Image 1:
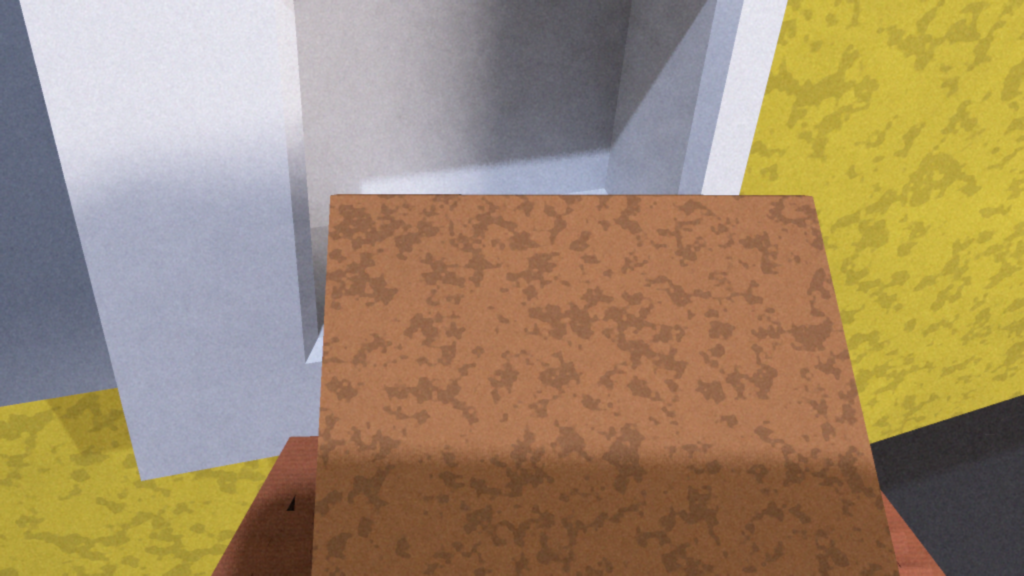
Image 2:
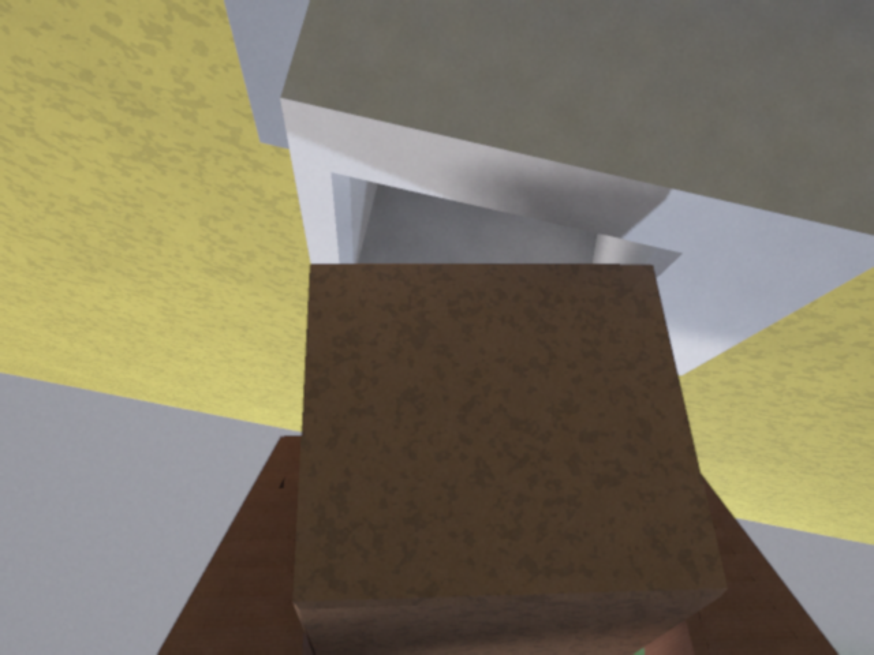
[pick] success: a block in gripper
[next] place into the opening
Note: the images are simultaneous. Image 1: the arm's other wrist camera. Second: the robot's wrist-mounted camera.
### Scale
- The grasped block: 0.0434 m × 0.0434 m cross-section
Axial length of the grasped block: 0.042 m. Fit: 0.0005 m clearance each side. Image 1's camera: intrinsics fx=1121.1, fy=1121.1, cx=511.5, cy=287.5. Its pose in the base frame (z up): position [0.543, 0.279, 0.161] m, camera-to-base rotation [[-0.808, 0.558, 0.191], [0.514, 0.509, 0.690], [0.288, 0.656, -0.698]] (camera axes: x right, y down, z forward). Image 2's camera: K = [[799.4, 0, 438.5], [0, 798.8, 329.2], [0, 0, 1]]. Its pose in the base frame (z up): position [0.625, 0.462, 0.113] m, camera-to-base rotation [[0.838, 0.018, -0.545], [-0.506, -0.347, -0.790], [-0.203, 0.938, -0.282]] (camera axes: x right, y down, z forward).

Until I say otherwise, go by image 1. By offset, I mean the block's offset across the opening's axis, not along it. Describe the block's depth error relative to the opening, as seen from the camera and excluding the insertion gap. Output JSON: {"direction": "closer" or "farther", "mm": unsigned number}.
{"direction": "farther", "mm": 7}
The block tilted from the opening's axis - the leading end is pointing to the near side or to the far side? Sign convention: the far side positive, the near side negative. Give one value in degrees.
-10.2
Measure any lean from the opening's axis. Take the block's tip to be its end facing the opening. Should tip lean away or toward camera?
away
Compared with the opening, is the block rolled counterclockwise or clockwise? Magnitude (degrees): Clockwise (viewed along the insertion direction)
Counterclockwise, 2.7 degrees
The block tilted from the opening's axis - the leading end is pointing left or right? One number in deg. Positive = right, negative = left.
18.0
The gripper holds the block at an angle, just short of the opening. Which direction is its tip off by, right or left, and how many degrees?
Right, 18.0 degrees
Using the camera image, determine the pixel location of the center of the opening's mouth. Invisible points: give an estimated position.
(511, 175)
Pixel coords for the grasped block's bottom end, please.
(552, 313)
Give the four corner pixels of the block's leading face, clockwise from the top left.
(337, 194), (803, 194), (705, 398), (361, 402)
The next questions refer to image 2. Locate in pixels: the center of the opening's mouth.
(482, 273)
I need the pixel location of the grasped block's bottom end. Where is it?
(467, 347)
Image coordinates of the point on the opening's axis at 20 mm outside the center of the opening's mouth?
(458, 391)
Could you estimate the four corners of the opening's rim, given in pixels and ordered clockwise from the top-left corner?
(345, 182), (663, 255), (580, 338), (351, 287)
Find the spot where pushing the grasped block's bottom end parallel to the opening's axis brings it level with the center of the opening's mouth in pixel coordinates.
(486, 256)
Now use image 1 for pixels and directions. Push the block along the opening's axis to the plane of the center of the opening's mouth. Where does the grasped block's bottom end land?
(511, 226)
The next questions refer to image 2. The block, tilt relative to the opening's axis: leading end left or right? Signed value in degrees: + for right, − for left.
-13.6
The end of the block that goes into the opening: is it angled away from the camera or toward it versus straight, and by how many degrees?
Away from the camera, 15.6°
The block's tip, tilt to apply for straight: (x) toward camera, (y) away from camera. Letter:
x
